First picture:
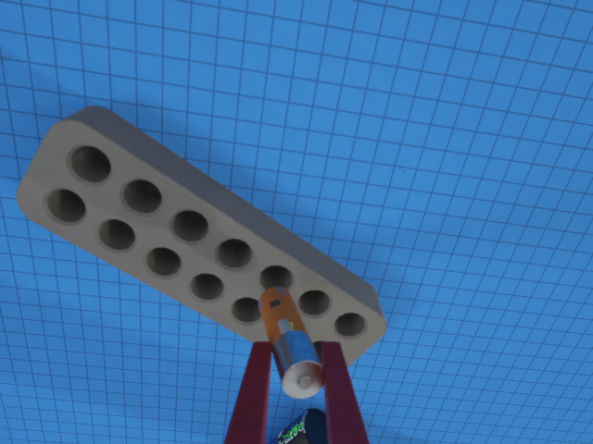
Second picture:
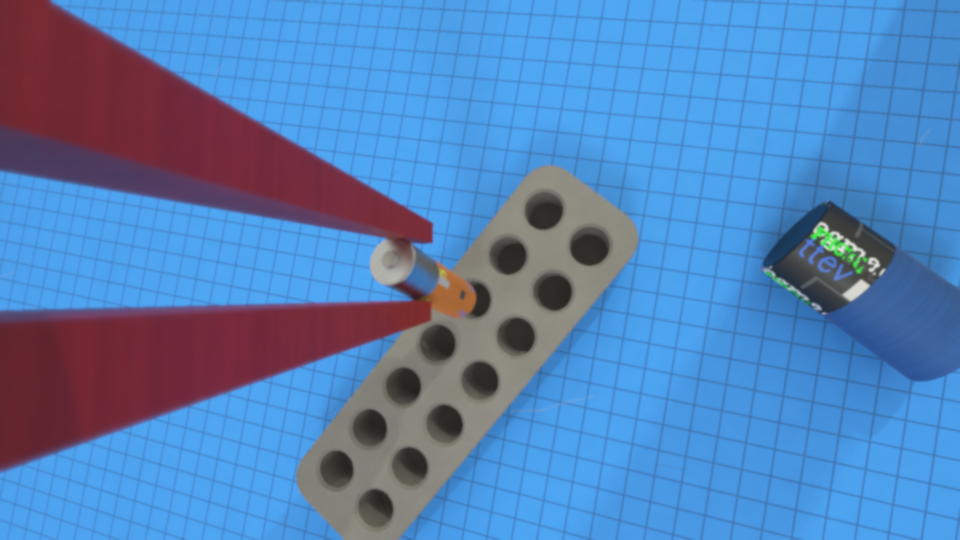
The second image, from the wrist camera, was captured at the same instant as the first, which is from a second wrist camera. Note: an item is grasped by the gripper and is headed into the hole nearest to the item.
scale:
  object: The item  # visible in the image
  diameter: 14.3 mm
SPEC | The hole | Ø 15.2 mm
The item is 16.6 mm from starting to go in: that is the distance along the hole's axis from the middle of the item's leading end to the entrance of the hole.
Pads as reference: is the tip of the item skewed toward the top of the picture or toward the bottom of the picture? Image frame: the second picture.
Down
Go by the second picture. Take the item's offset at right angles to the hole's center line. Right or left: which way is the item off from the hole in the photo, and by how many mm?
Left, 1.3 mm
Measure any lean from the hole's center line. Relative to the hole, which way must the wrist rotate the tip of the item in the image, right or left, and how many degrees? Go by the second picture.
Left, 8 degrees
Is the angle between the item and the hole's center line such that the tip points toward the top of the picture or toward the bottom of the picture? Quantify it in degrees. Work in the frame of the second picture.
Down, 12°
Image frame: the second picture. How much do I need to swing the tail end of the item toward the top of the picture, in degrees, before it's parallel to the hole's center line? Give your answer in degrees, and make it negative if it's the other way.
-12
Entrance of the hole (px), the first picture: x=275, y=280
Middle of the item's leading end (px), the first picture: x=275, y=301
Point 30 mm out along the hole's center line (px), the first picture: x=274, y=325
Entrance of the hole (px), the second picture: x=471, y=299
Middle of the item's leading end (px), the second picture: x=458, y=299
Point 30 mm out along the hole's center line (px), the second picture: x=452, y=299
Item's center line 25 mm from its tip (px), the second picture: x=429, y=282
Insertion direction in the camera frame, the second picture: [0.21, 0.07, 0.98]
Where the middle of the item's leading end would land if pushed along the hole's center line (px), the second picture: x=468, y=299
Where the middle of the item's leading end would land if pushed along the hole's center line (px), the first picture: x=275, y=278
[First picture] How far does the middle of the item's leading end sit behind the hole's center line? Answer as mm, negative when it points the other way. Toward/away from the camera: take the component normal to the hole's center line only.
-1.3
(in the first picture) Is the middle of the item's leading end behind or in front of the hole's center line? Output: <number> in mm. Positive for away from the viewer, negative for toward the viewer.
-1.3
